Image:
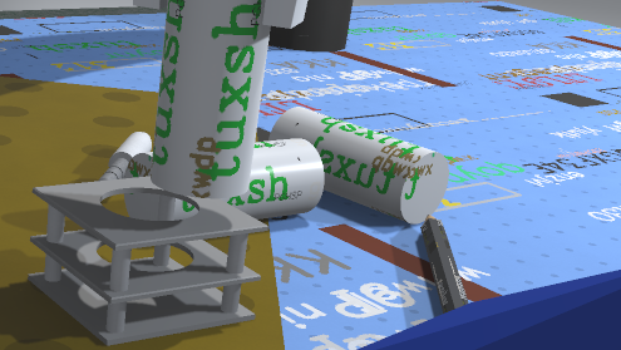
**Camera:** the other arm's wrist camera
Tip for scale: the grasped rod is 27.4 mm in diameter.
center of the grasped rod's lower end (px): (199, 182)
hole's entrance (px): (149, 203)
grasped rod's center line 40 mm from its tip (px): (216, 36)
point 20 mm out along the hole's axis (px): (156, 135)
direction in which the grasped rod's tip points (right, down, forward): [-0.08, 0.90, 0.43]
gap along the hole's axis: 10.0 mm
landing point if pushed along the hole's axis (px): (195, 216)
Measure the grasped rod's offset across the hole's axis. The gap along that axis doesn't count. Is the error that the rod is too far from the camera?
No
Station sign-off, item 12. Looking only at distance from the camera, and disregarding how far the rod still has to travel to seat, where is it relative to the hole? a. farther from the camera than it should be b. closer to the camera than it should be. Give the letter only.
b
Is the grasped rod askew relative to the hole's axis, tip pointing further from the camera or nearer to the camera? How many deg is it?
nearer, 0.1°
